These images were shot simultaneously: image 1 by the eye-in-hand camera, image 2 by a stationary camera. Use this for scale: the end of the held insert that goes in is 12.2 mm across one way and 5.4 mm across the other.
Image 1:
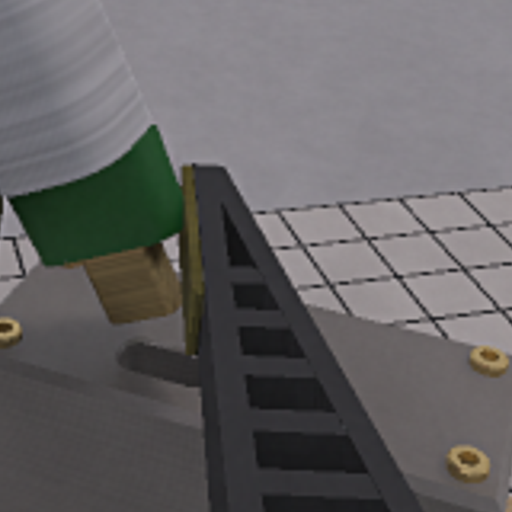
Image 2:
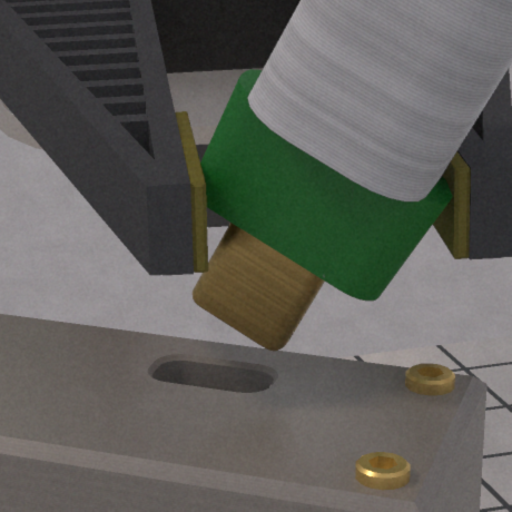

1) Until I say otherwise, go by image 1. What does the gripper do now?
Swing the held insert's upper end 26° right and 9° to the near side, pivoting on its bottom. Move the held insert 2.9 mm right and 1.6 mm to the near side. Then slide it straight in.
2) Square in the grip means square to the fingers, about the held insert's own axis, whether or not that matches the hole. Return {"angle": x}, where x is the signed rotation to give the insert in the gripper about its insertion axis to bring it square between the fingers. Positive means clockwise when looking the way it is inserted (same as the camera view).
{"angle": -26}
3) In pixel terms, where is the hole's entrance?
(165, 361)
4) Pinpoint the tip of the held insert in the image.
(148, 310)
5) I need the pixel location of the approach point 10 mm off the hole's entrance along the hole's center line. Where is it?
(168, 303)
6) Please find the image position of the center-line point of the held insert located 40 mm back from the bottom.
(34, 64)
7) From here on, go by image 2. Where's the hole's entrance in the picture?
(212, 373)
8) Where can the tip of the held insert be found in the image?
(238, 319)
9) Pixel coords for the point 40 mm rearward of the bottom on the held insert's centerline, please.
(412, 20)
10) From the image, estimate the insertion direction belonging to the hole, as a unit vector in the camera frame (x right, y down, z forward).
[0.03, 0.94, 0.34]
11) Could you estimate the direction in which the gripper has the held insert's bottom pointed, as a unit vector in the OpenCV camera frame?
[-0.40, 0.79, 0.47]
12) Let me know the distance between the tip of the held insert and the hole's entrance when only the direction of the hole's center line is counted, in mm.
7.4 mm
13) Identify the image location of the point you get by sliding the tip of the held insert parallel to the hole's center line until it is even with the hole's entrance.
(238, 378)
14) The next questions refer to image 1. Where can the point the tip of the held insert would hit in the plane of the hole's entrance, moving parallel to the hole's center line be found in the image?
(146, 353)
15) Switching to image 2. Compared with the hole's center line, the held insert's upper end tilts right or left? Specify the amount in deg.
right, 26°
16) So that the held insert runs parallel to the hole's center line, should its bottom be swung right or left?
right
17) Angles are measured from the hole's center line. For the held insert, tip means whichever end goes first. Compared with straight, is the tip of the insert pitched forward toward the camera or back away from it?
The tip is pitched back away from the camera.
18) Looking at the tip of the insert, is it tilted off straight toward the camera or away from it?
Away
